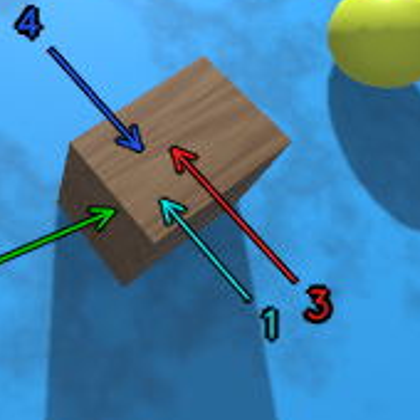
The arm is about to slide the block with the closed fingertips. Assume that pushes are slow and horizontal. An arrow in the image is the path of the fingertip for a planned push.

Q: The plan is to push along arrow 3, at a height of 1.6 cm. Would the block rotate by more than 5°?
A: Yes
